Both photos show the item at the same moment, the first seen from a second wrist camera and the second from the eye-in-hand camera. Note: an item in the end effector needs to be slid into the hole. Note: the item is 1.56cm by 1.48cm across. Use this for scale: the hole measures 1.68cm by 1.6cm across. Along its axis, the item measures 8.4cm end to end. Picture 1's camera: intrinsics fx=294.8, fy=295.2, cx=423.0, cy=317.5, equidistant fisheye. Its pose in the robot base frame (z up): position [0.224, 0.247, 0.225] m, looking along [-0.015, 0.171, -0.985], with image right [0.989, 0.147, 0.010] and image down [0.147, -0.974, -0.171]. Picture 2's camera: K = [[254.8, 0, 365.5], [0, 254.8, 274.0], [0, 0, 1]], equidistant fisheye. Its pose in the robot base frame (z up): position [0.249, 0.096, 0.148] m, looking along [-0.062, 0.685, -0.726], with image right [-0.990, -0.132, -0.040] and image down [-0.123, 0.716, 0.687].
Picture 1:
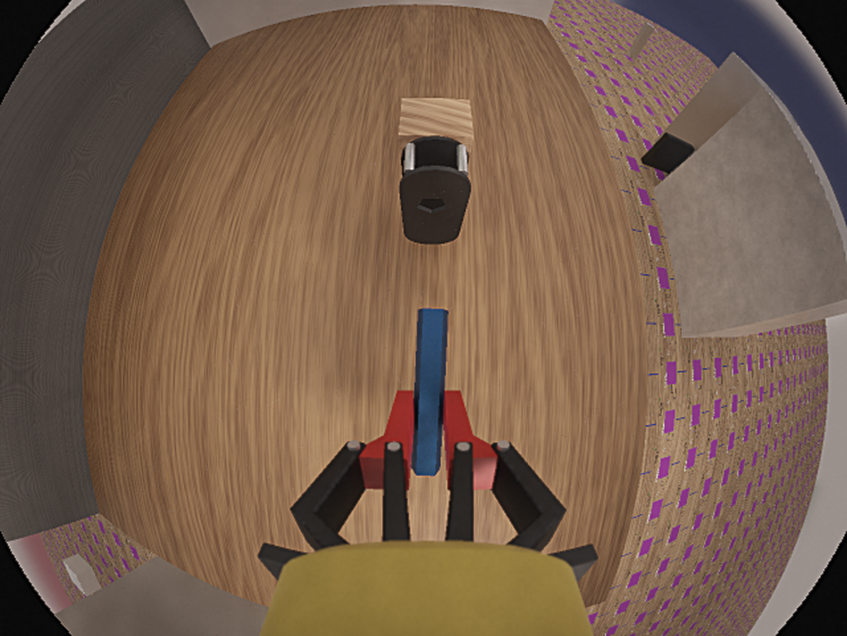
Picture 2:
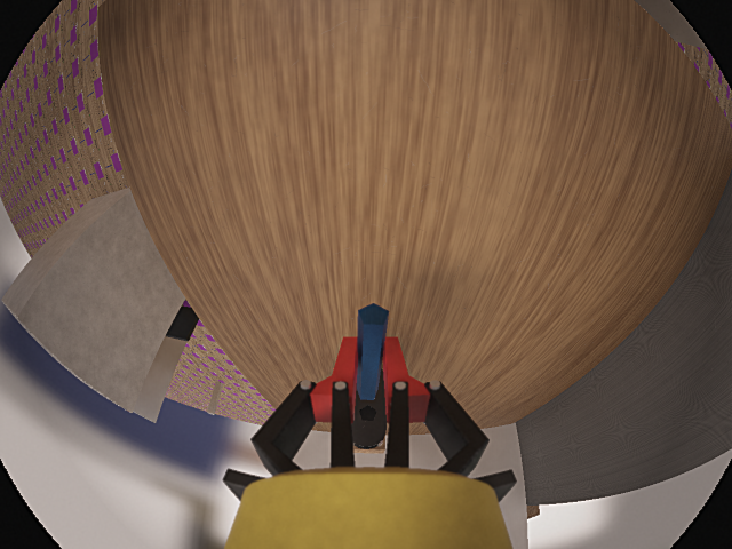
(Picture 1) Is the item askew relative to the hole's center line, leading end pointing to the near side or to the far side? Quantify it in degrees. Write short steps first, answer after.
If it were straight, the item would be seen about 79° from end-on
It's seen about 85° from end-on
Its tail end leans 85 - 79 = 6° to the far side, so its leading end points to the near side
=> 6° to the near side

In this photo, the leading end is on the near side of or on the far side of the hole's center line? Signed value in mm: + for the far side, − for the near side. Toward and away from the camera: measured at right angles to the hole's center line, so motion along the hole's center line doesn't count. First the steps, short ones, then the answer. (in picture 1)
Picture 1: leading end at (433,309), hole at (432,205)
Picture 2: leading end at (367,392), hole at (368,413)
Let g be the gap along the axis, d the offset away from picture 1's camera, and s the offset to the right in picture 1
s ≈ 0.8 mm
In picture 1 it looks 50.6 mm out along the axis: 0.85 g + 0.53 d = 50.6
In picture 2 it looks 16.3 mm out along the axis: 0.26 g + 0.96 d - 0.02 s = 16.3
Solving: g = 58.9 mm, d = 1.1 mm
=> 1.1

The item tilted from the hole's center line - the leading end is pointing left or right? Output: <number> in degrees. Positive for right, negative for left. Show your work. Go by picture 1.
Leading end at (433,309)
50 mm back along its center line: (428,409)
If it were straight, that would be at (432,411)
The difference has a component of 3.4 px left
At about 2.03 px/mm, that's 3.4 / 2.03 = 1.7 mm
Its tail end leans asin(1.7 / 50) = 2° that way, so its leading end points right
=> 2
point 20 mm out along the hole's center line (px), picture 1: (432,237)
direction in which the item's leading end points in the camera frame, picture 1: [0.04, -1.00, 0.06]
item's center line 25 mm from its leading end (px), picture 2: (368,375)
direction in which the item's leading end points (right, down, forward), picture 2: [-0.03, 0.80, 0.61]
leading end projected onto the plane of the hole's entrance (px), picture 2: (367,412)
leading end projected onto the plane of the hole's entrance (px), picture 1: (433,206)

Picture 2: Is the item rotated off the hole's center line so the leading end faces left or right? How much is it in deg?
2° left

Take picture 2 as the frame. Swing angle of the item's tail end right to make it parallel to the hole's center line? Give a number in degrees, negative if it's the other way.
-2
